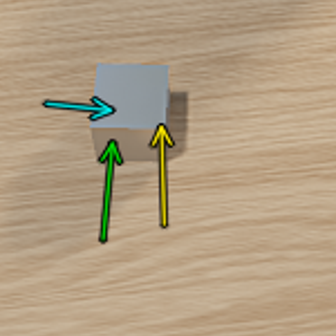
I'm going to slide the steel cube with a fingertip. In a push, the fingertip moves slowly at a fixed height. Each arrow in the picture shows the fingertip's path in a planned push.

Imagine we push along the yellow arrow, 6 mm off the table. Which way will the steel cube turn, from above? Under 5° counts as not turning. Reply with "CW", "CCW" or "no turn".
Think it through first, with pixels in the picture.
The push goes from [164, 225] to [161, 126].
In the picture, it goes mostly up.
The center of mass is at [132, 113]. Projected to the push's height, it's at [133, 122].
The push's line passes right of the center of mass.
Pushing up, right of the center of mass, turns it counterclockwise.
Answer: CCW
